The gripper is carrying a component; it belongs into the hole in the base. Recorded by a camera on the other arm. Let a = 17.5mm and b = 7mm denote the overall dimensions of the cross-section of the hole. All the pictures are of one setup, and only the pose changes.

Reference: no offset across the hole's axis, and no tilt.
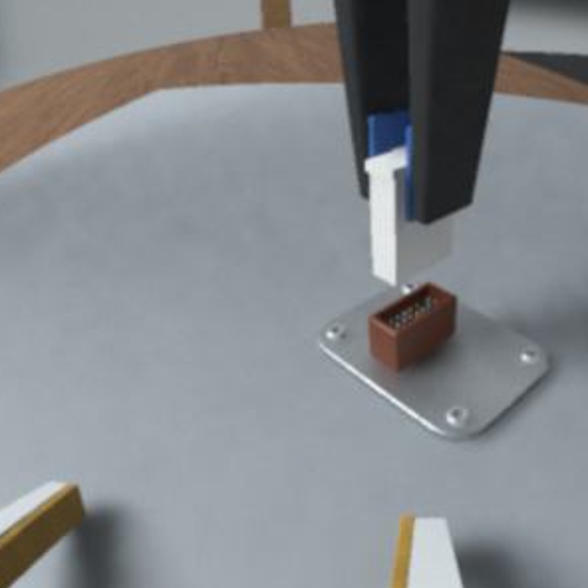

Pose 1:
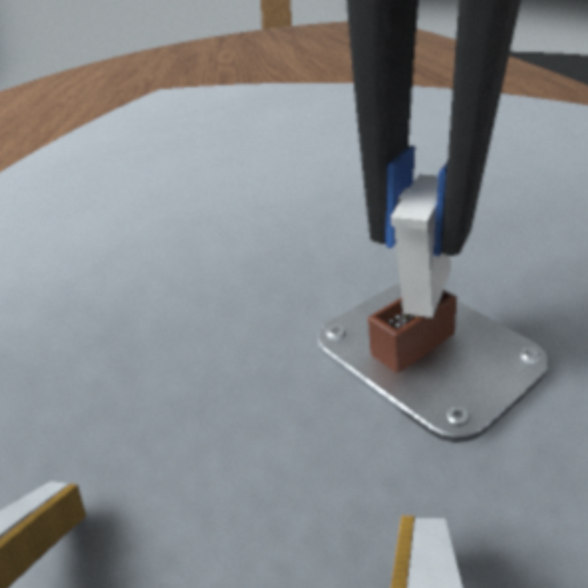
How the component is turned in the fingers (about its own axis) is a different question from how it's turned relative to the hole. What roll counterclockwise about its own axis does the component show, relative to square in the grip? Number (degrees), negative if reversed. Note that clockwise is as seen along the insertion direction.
0

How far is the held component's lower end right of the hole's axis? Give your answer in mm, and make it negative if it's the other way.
+3.2
